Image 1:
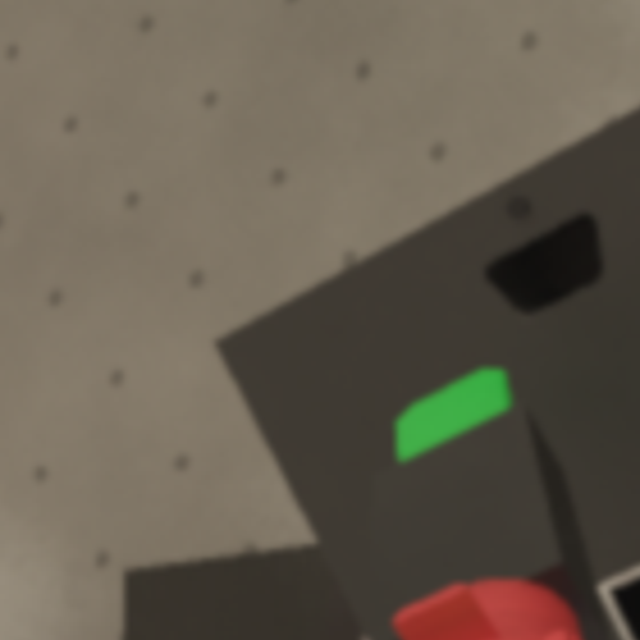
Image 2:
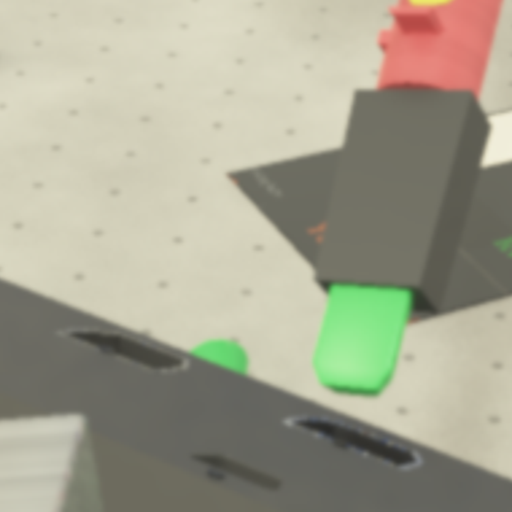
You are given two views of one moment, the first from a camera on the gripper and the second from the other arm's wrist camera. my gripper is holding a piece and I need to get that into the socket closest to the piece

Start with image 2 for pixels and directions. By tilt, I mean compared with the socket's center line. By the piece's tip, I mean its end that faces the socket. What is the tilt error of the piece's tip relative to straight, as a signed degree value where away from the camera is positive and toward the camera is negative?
-30°
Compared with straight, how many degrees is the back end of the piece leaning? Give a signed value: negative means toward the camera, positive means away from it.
+30°
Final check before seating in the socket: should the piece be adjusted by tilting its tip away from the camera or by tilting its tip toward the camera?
It should be adjusted by tilting its tip 30° away from the camera.
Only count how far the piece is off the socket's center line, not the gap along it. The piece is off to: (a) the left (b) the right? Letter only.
b
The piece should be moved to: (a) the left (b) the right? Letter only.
a
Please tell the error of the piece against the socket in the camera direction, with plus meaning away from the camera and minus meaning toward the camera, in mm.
+2.7 mm
